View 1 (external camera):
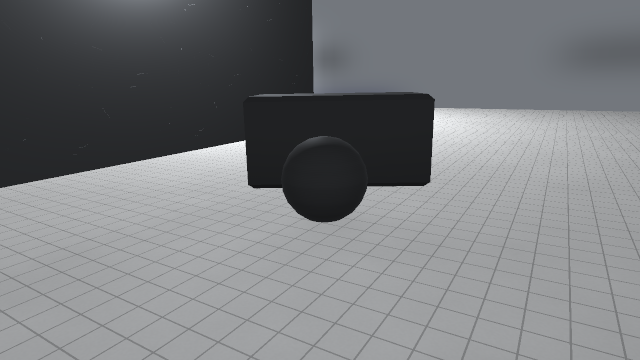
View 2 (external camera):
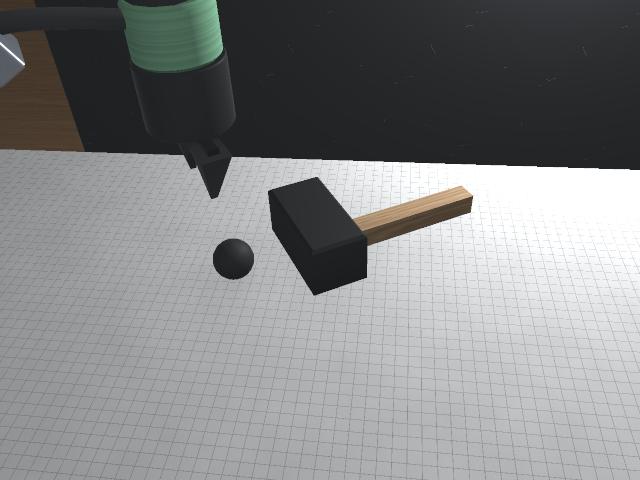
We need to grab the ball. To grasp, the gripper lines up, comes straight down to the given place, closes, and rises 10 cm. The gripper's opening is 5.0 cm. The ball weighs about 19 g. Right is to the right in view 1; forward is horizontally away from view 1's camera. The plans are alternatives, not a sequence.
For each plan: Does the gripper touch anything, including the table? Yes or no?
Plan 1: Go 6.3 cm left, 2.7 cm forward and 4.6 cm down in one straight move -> No
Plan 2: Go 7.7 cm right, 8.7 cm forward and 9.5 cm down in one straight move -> Yes
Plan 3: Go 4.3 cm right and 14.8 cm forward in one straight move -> No
